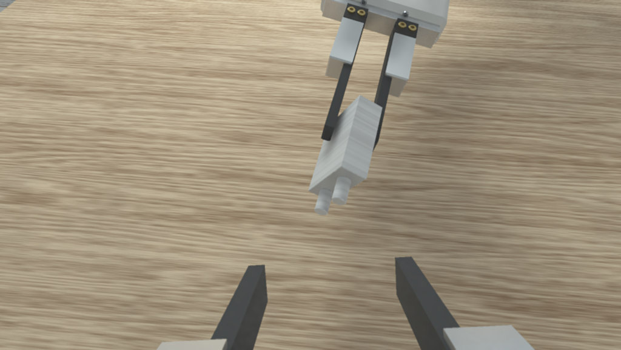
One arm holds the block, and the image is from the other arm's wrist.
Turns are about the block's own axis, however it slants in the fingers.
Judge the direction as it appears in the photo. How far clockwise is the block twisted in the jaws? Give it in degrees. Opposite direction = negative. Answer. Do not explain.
+18
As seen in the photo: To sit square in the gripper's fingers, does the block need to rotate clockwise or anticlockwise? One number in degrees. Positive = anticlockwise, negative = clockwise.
+18
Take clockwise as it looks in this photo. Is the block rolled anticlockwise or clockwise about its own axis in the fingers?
clockwise
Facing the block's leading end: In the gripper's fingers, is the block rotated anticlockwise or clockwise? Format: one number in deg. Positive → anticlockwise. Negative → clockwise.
-18
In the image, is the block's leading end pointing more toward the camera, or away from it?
toward
